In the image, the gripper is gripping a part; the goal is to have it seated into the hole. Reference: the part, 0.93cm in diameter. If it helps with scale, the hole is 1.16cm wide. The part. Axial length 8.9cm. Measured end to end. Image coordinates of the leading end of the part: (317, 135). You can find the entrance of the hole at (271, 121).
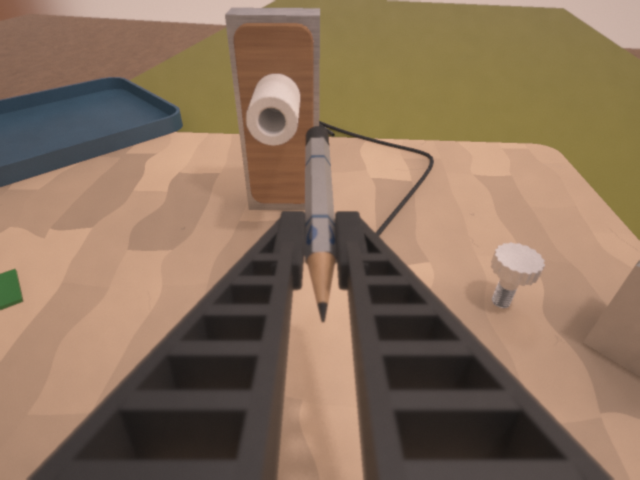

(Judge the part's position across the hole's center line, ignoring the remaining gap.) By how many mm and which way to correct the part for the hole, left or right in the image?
19.0 mm left

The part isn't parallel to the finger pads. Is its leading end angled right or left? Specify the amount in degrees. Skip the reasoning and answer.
1.3 degrees left

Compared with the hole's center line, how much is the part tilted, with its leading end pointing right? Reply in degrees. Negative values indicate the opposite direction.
-1.8

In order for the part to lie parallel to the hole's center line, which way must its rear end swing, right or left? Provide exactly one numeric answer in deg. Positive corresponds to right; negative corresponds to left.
-1.8

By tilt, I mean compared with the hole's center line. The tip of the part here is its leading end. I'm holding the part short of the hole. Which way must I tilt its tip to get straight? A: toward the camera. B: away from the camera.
B

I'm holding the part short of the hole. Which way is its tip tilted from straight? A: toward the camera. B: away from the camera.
A

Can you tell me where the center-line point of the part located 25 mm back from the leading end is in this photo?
(318, 171)

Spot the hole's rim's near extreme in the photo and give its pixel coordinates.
(272, 108)

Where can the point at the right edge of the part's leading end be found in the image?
(326, 136)

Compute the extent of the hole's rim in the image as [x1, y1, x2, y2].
[257, 108, 285, 134]

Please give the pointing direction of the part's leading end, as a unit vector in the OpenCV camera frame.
[-0.02, -0.69, 0.72]

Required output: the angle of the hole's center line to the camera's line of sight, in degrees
23.5

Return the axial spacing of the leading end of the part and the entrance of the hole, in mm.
9.8

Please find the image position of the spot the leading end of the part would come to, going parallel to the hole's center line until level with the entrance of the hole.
(317, 125)
